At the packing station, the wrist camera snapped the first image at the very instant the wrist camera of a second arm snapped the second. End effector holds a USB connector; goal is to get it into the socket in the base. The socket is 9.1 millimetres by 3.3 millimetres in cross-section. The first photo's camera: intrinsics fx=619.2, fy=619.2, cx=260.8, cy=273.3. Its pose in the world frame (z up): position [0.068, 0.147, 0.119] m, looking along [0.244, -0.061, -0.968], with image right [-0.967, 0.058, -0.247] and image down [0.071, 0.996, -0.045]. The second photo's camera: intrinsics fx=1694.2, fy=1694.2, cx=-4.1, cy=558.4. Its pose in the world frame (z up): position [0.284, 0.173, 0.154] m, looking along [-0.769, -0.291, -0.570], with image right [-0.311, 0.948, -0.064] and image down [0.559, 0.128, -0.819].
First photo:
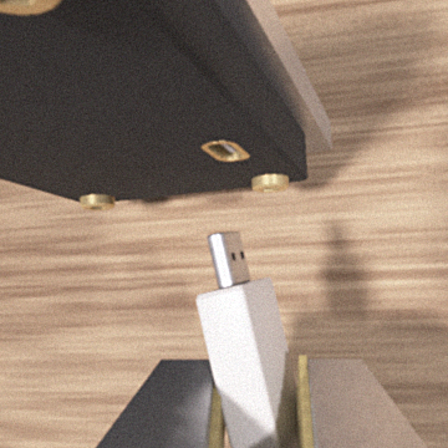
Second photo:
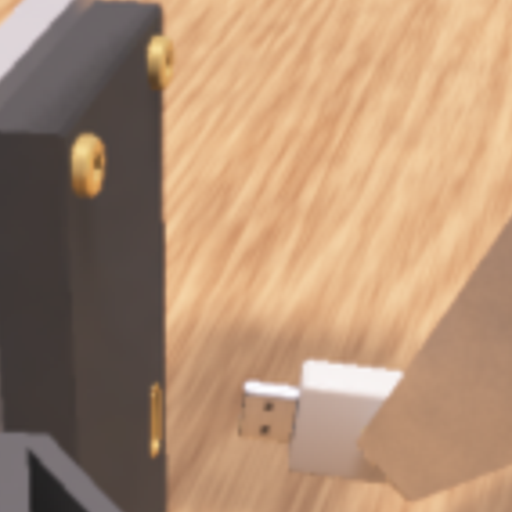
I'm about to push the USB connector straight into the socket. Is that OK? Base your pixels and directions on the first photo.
Not yet. Swing the USB connector's back end 10 degrees left and 4 degrees closer to the camera, pivoting on its tip. Turn it 3 degrees clockwise, as seen from its back end. Shift the USB connector 1.0 mm right and 3.0 mm farther from the camera. Then guide it straight in.
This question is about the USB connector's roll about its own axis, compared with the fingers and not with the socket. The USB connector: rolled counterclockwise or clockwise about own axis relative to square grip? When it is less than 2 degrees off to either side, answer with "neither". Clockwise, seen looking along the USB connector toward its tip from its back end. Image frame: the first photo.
counterclockwise
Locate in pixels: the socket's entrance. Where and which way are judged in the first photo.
(226, 151)
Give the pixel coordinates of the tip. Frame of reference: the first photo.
(223, 233)
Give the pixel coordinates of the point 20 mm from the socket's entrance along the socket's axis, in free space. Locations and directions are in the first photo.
(234, 297)
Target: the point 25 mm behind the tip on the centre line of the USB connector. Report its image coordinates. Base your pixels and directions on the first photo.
(266, 418)
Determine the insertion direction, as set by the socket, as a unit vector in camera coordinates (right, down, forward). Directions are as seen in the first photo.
[-0.06, -1.00, 0.06]
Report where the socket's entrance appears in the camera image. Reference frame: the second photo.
(155, 421)
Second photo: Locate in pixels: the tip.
(241, 409)
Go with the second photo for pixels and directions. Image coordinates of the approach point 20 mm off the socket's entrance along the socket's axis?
(304, 437)
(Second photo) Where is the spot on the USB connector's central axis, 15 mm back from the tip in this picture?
(357, 424)
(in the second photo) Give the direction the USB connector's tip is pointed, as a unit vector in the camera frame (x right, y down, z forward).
[-0.98, -0.14, 0.11]
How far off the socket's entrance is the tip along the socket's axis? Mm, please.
11.6 mm
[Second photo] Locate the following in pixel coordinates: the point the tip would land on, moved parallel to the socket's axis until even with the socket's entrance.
(154, 400)
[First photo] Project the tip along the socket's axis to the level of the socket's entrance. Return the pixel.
(218, 146)
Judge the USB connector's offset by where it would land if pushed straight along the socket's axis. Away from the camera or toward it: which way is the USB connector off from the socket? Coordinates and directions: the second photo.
toward
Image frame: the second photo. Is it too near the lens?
Yes
